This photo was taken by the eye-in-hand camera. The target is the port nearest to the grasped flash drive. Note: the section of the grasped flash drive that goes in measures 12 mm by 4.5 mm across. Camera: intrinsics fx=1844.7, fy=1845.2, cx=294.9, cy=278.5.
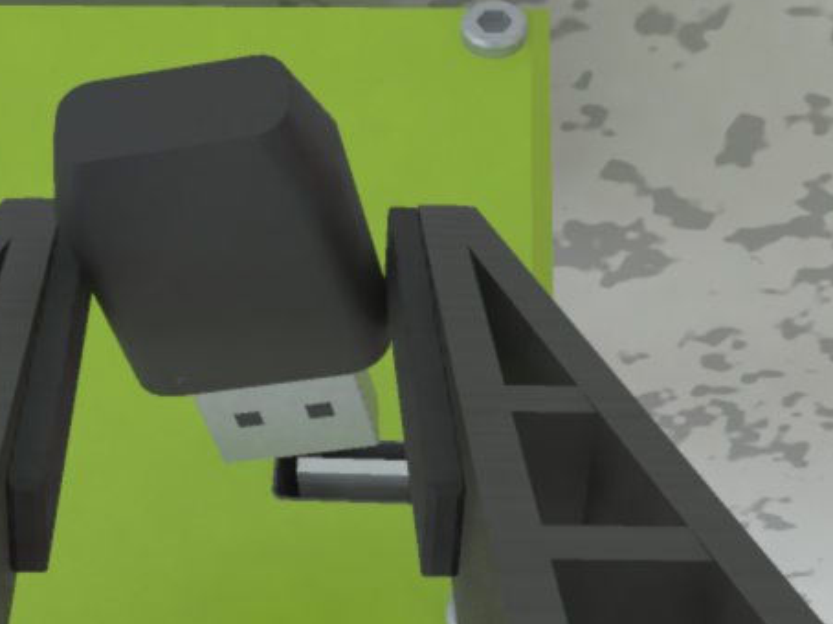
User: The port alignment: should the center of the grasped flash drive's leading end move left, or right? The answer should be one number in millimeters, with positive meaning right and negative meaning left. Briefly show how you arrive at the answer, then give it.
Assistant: Tip at (301,431), port at (354,470)
Gap along the axis ≈ 12.4 mm
Pushed straight in, it lands at (310,511)
Its miss has a component of 47.5 px left
Scale that way ≈ 12.26 px/mm
Offset = 47.5 / 12.26 = 3.9 mm
Answer: 3.9

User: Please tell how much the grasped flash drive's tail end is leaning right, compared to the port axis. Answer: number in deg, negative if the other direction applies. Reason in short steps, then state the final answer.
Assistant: Tip at (301,431)
30 mm back along its center line: (197,176)
If it were straight, that would be at (272,179)
The difference has a component of 74.9 px left
At about 15.91 px/mm, that's 74.9 / 15.91 = 4.7 mm
Its tail end leans asin(4.7 / 30) = 9° that way, so its tip points right
Answer: -9

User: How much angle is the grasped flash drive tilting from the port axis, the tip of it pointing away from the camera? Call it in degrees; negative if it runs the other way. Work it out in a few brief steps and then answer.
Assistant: If it were straight, the grasped flash drive would be seen about 32° from end-on
It's seen about 35° from end-on
Its tail end leans 35 - 32 = 3° away from the camera, so its tip points towards the camera
Answer: -3

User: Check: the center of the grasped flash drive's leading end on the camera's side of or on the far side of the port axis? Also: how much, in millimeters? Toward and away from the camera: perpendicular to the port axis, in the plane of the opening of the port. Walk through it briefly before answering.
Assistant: Tip at (301,431), port at (354,470)
Gap along the axis ≈ 12.4 mm
Pushed straight in, it lands at (310,511)
Its miss has a component of 35.9 px towards the camera
Scale that way ≈ 10.72 px/mm
Offset = 35.9 / 10.72 = 3.3 mm
Answer: Camera's side, 3.3 mm

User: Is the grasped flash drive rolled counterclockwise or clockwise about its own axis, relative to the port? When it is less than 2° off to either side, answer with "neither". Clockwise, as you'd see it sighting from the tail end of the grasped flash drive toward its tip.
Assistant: Counterclockwise

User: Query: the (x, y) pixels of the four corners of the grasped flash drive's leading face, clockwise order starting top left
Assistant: (225,415), (378,396), (380,446), (224,465)

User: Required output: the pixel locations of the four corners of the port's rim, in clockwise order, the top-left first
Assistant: (279,441), (433,445), (431,501), (274,496)

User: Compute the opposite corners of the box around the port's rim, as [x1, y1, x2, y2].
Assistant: [274, 441, 433, 501]

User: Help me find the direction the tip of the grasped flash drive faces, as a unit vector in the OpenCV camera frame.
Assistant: [0.22, 0.60, 0.77]
